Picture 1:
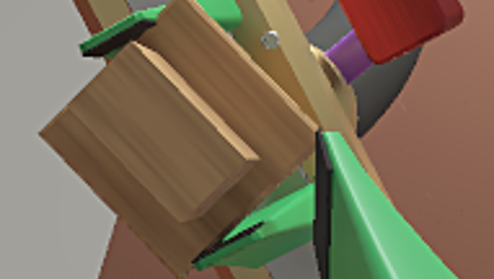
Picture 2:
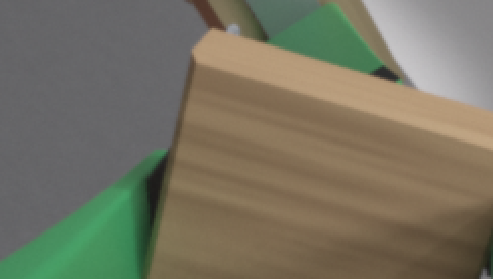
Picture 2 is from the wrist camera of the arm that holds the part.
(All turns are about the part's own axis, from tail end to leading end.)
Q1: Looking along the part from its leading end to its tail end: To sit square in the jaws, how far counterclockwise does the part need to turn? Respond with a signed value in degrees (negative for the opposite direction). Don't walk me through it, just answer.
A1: -16
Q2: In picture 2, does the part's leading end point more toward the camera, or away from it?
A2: Away
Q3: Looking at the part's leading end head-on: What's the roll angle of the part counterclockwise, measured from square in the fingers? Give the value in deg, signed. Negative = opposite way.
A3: 16
